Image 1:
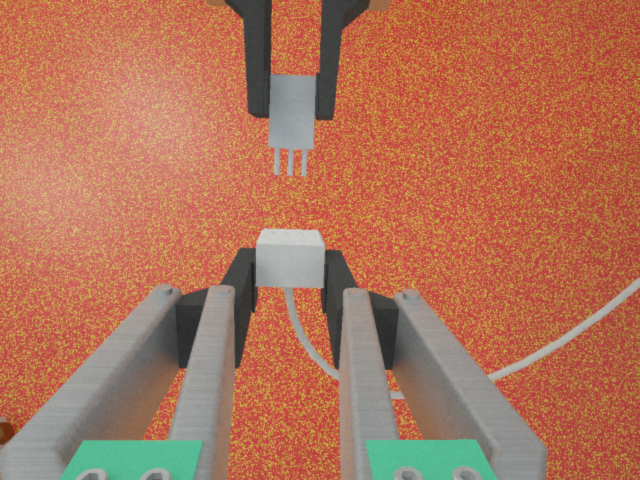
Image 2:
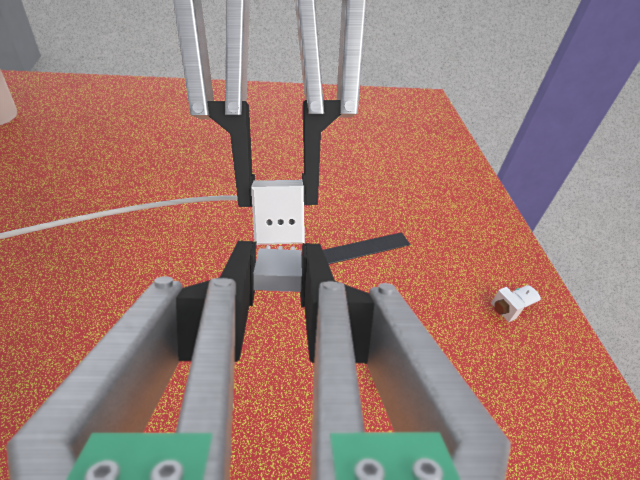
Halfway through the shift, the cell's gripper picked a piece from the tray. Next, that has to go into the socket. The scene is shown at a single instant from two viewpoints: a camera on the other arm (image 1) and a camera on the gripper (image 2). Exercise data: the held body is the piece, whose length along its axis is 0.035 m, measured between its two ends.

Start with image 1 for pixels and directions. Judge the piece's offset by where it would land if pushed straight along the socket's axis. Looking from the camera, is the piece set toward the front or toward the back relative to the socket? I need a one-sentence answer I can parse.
It is set toward the back.
